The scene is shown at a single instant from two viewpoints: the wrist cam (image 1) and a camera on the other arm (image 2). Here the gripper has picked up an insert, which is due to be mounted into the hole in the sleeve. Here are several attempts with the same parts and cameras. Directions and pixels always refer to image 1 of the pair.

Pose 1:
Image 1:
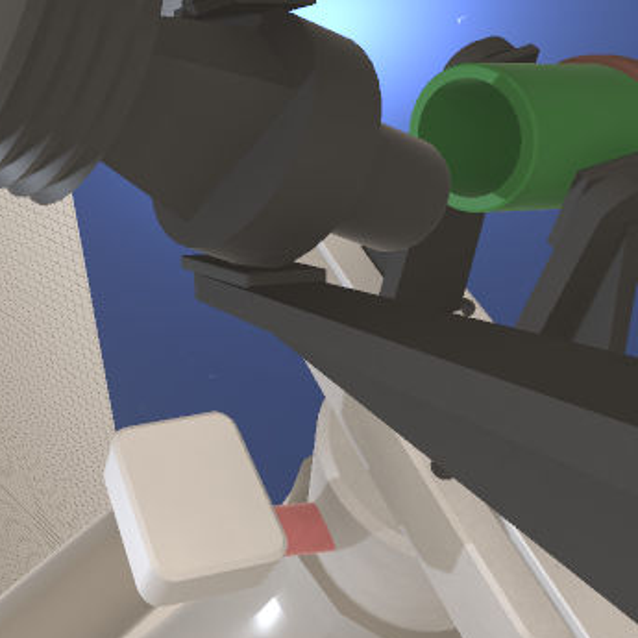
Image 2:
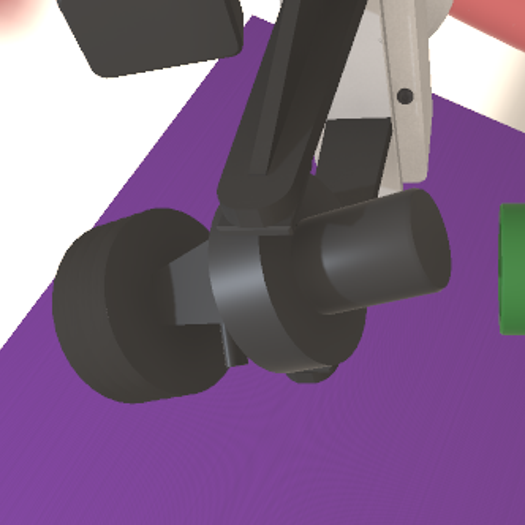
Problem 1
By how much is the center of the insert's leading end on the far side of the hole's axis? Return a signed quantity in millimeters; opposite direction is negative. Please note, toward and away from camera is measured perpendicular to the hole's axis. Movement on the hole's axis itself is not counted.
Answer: 1.6

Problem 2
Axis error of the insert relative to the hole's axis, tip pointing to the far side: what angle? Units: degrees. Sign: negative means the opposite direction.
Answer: 3
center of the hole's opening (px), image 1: [465, 137]
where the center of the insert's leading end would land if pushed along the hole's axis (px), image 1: [462, 193]

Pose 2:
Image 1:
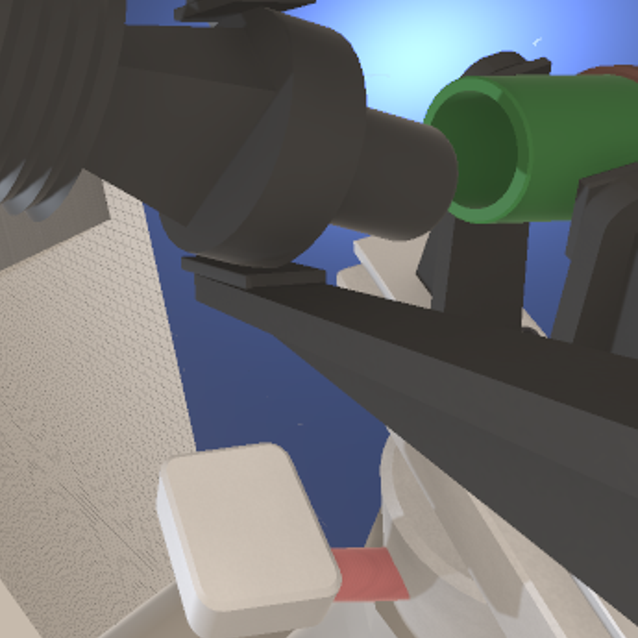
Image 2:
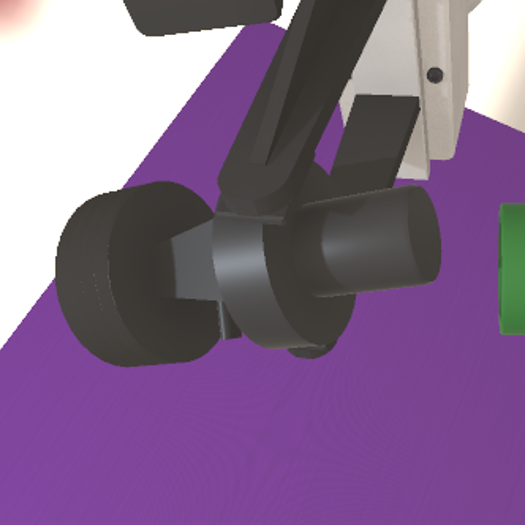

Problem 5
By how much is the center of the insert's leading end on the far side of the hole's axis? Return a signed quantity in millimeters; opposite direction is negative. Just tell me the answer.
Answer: -4.1

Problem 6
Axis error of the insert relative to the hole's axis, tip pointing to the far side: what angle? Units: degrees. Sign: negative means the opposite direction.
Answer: 4
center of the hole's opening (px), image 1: [469, 149]
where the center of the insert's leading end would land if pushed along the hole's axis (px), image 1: [491, 181]

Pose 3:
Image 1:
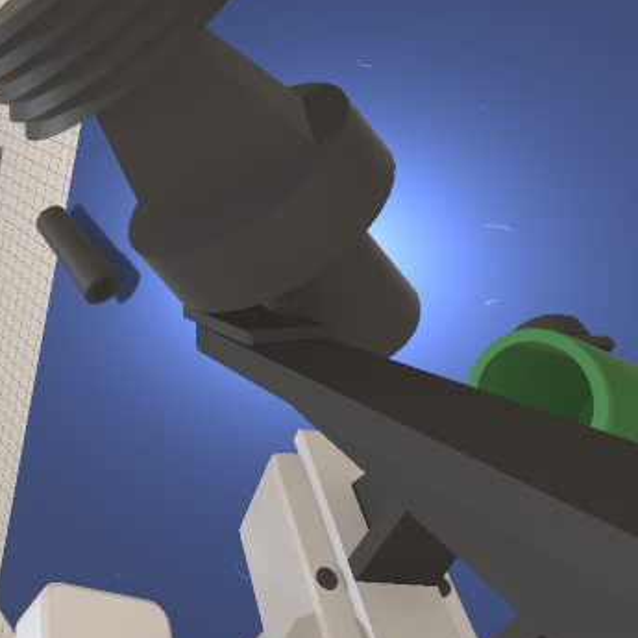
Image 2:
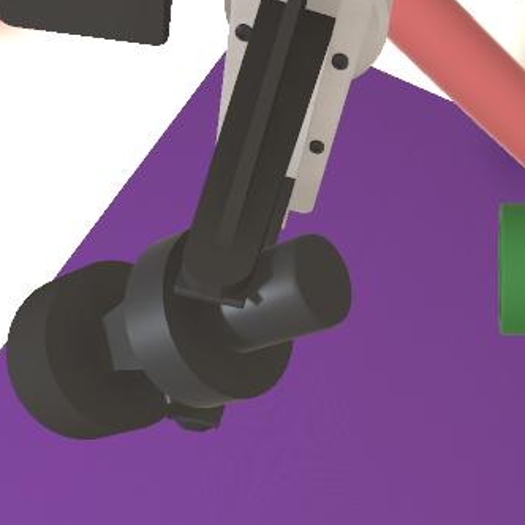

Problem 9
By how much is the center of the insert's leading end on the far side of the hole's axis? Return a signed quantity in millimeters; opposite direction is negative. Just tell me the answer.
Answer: 1.5

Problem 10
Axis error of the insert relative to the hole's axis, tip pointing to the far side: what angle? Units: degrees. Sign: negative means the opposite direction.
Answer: -1
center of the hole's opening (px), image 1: [530, 400]
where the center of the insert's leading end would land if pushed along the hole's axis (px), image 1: [524, 389]
